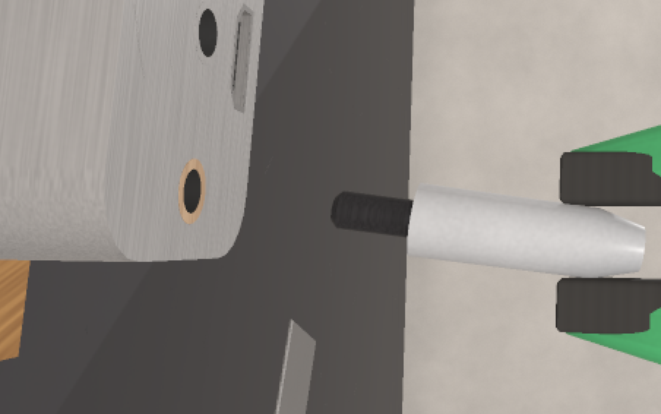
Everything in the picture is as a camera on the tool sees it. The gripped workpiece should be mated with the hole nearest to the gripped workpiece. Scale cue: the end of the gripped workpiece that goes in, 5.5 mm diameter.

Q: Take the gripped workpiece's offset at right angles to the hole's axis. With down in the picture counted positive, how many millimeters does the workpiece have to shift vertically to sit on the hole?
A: -1.8 mm

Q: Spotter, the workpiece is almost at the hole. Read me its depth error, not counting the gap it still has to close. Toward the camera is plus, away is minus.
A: -3.1 mm

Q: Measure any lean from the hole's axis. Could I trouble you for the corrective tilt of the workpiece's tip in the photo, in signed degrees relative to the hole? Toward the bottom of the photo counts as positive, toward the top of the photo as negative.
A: +6°

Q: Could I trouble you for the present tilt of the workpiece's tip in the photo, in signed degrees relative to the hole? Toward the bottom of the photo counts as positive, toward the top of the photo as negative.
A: -6°

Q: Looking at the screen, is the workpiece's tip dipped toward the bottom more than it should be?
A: No
